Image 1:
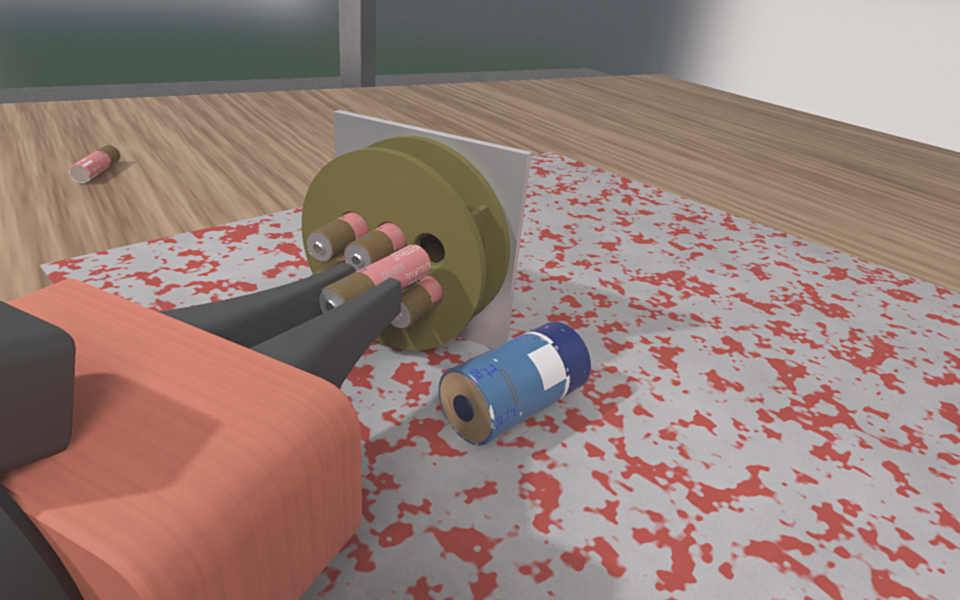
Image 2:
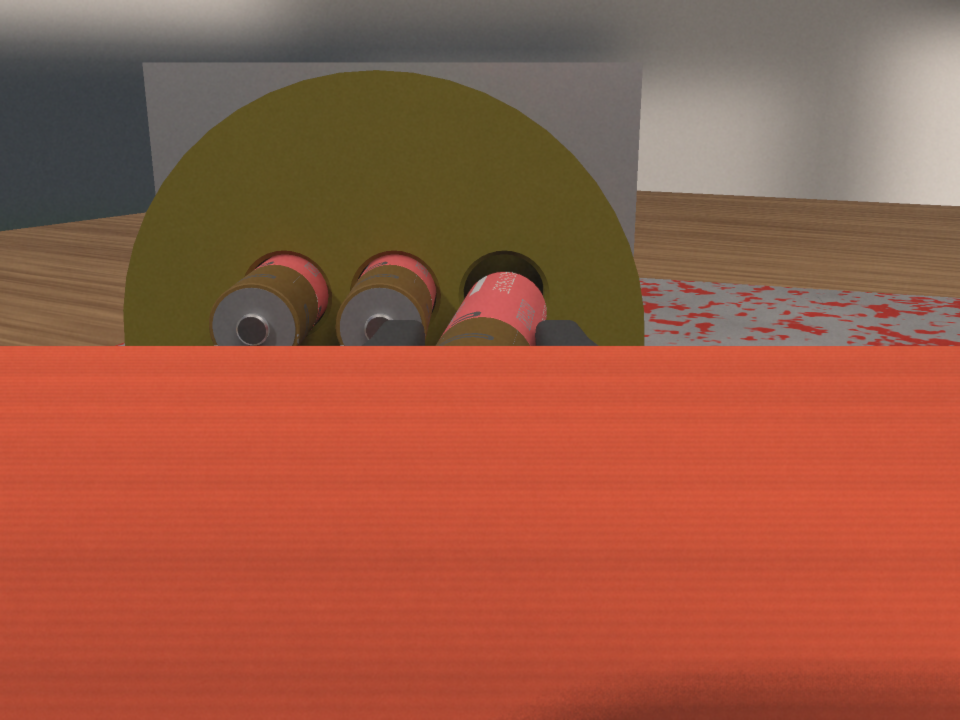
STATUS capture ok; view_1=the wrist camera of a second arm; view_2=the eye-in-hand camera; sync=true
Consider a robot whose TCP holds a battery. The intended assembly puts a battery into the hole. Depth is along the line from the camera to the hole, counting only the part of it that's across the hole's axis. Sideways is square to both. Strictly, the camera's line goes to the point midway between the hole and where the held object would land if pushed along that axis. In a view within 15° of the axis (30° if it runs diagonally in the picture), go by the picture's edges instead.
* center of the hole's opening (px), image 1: [428, 250]
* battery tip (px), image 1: [417, 260]
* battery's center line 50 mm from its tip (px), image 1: [332, 305]
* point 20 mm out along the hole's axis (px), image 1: [404, 267]
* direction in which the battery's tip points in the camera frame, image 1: [0.54, -0.37, 0.75]
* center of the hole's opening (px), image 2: [504, 295]
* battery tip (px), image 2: [505, 312]
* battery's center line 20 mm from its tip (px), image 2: [493, 342]
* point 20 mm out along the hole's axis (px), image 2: [507, 321]
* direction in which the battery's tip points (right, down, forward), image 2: [0.12, -0.28, 0.95]
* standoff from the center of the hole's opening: 9.6 mm
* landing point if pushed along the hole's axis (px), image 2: [503, 300]
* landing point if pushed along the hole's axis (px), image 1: [428, 252]

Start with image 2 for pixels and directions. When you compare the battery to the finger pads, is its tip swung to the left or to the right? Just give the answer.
right

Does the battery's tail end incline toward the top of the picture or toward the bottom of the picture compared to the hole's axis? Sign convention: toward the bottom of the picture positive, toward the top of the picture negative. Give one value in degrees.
0

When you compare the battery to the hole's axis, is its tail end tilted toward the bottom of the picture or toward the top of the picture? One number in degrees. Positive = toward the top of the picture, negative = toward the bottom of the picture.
0

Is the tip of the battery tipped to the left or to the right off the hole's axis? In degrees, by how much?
right, 7 degrees

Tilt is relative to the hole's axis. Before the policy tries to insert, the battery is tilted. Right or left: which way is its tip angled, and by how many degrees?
Right, 7 degrees

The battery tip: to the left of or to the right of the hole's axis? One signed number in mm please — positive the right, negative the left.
0.0

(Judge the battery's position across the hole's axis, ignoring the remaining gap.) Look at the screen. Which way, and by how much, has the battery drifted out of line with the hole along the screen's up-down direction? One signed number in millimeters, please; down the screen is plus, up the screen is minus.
+0.9 mm
